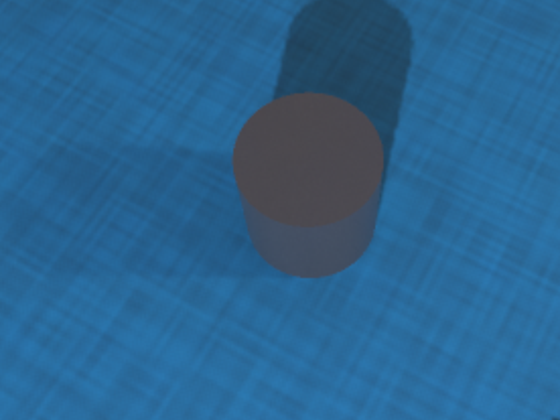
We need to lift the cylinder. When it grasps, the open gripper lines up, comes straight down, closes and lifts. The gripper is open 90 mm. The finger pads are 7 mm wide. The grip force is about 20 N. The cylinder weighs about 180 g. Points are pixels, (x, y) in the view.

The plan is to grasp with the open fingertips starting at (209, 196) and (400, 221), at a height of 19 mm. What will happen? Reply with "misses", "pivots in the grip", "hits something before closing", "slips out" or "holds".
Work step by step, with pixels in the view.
Way in: clear.
The fingers overlap it by 45 mm from their tips.
Width at the pads: 62 mm
Once gripped, the pads press on it about 5° from head-on.
Weight: about 180 g
Center of mass: (309, 188), 5 mm horizontally from the middle of where it's gripped
The pads can hold that.
Answer: holds
